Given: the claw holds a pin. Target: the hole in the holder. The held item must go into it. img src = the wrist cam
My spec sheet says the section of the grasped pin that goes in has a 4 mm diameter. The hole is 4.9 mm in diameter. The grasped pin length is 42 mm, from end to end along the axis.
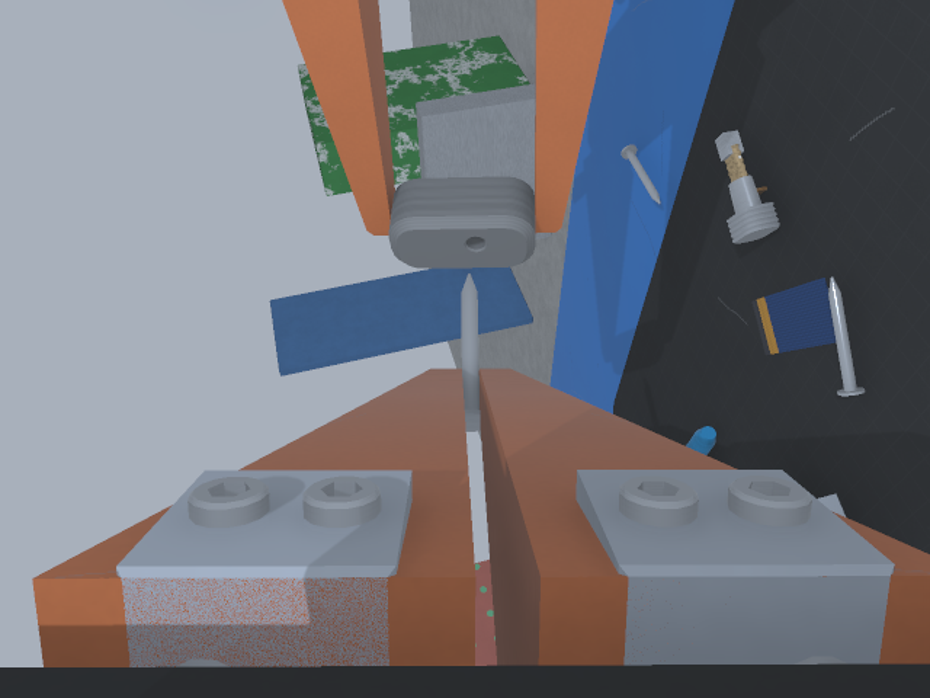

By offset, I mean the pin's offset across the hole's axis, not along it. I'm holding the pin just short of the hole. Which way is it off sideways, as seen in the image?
Left.
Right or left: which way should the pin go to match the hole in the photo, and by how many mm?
Right, 1.3 mm
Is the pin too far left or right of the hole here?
left
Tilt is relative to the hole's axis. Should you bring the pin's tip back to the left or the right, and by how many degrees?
The right, 3°
